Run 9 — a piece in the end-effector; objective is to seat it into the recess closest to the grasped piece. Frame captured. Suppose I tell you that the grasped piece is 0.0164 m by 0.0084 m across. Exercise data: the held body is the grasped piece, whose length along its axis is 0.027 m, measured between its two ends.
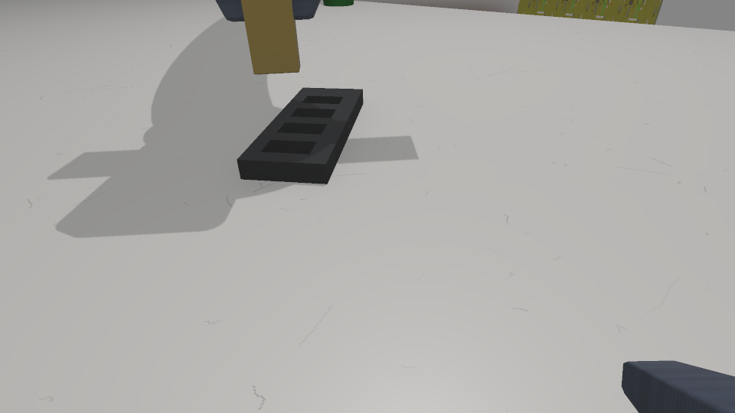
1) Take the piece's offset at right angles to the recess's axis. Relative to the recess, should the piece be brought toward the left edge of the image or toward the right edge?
It should be brought toward the right edge.
